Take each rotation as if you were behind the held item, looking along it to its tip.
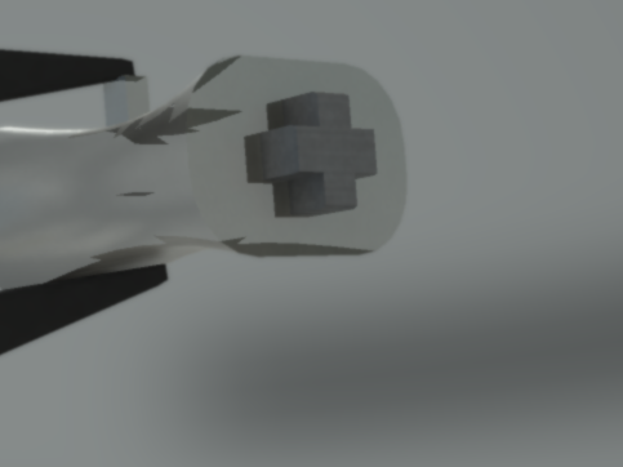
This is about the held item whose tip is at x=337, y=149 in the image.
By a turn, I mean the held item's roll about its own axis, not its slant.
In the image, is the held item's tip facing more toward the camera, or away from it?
toward

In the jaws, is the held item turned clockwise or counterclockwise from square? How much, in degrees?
counterclockwise, 8.6 deg
